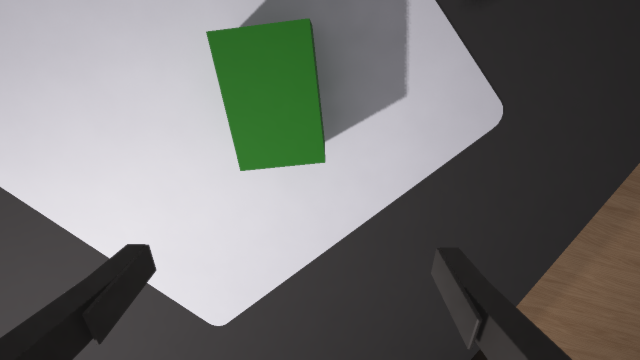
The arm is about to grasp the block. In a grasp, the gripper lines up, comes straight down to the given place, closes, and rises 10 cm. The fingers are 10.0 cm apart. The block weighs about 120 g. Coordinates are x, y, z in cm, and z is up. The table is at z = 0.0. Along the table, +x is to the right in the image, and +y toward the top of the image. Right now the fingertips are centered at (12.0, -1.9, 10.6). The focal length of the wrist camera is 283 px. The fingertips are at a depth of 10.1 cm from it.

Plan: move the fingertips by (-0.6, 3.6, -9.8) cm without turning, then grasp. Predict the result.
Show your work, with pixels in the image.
Open fingertips: (216, 105) and (377, 107)
Their height above the table: 0.8 cm
Way in: clear.
The fingers overlap it by 3.1 cm from their tips.
Width at the pads: 4.9 cm
Once gripped, the pads press on it about 5° from head-on.
Weight: about 120 g
Center of mass: (276, 97), 0.7 cm horizontally from the middle of where it's gripped
The pads can hold that.
Answer: It's held firmly, and lifts cleanly.
